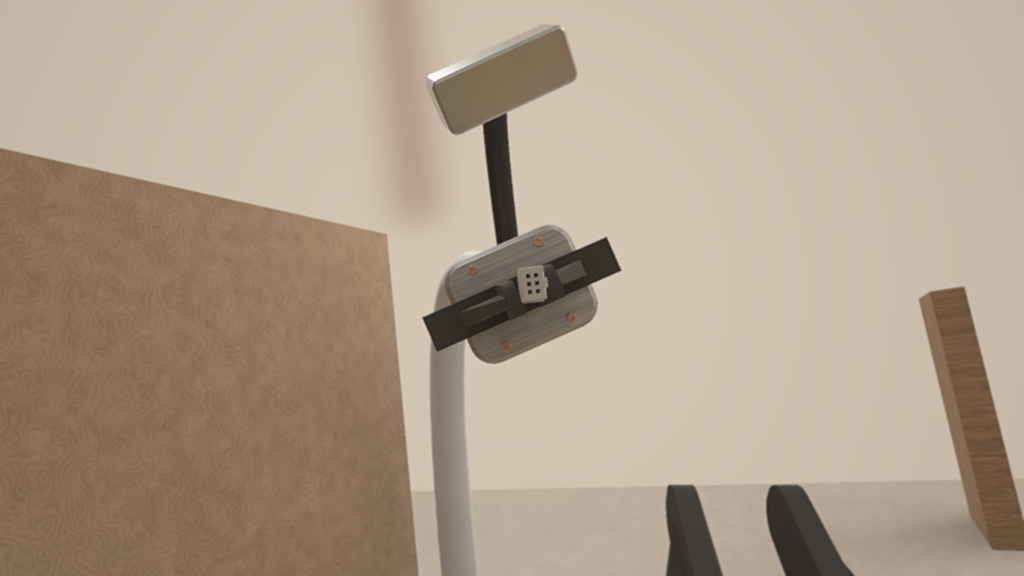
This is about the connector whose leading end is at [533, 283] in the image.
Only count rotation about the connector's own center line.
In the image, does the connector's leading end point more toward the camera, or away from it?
toward
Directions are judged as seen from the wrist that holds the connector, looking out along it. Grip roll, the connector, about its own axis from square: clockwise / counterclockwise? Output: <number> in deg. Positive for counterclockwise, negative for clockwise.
17
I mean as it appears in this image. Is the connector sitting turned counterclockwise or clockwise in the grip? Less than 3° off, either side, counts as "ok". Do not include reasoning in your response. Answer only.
clockwise
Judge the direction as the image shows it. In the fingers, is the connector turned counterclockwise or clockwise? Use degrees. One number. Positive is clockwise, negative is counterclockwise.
17
